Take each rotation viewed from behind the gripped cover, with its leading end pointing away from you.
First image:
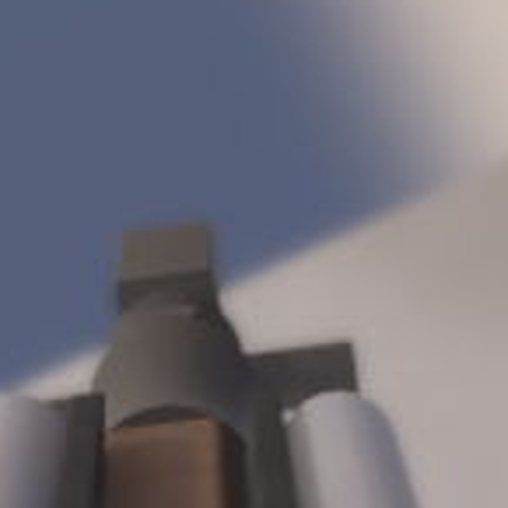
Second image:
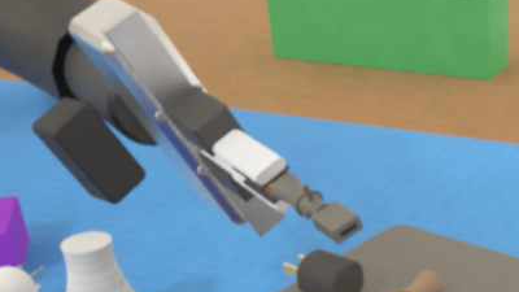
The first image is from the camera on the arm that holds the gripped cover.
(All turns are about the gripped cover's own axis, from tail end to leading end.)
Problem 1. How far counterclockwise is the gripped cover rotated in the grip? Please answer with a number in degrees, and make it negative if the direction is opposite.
8
